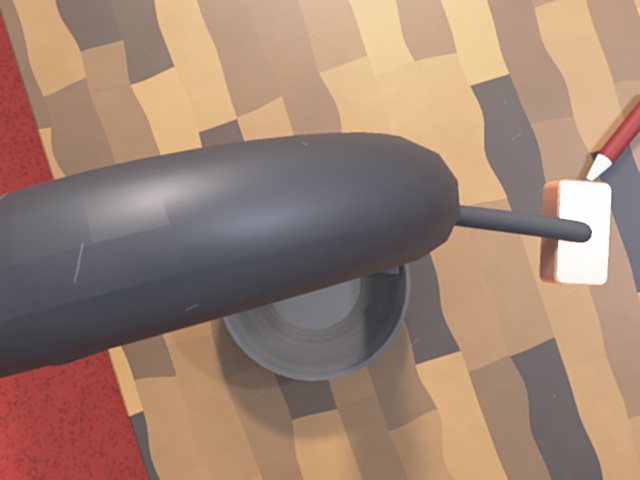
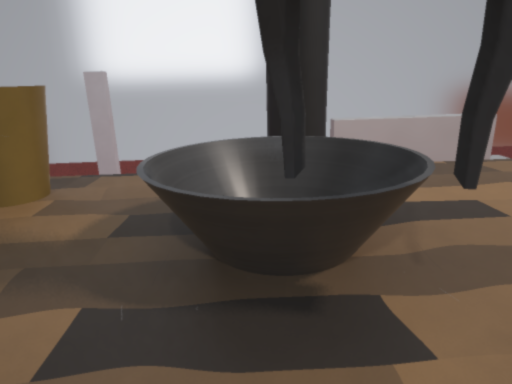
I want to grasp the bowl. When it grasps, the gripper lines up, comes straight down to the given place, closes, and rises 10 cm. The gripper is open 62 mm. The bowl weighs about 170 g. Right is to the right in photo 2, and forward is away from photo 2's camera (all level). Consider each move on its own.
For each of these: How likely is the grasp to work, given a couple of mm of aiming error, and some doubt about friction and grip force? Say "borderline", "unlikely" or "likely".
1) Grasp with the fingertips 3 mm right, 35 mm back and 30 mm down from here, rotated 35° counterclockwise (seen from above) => unlikely
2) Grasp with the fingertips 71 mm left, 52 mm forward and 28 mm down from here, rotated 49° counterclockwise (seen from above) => unlikely
